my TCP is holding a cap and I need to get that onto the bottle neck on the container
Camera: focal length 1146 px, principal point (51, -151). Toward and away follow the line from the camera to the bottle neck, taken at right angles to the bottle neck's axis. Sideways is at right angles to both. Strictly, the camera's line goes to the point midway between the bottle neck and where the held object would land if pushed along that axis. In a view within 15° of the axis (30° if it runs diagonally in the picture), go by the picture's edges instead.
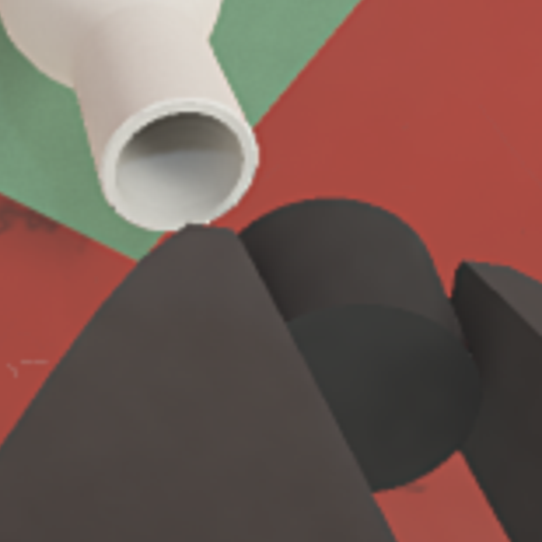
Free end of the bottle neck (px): (179, 168)
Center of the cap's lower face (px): (322, 286)
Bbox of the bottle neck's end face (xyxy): [100, 99, 257, 233]
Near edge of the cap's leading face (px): (288, 201)
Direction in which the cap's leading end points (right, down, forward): [0.03, -0.35, 0.93]
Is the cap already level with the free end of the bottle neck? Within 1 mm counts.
No
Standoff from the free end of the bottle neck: 7.7 mm
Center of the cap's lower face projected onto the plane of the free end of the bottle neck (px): (296, 232)
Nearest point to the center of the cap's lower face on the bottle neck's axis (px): (199, 220)
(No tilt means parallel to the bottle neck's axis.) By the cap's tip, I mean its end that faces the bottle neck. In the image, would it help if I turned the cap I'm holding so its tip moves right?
No
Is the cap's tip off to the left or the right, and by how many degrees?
The right, 8°
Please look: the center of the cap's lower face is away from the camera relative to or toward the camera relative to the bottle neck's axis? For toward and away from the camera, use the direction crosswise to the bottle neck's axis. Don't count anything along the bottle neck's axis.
Away
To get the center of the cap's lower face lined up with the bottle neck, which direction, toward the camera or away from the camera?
Toward
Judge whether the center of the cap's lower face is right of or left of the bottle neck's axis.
Right
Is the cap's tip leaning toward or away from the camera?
It's leaning away from the camera.
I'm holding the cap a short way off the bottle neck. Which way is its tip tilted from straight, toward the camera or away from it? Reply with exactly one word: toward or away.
away
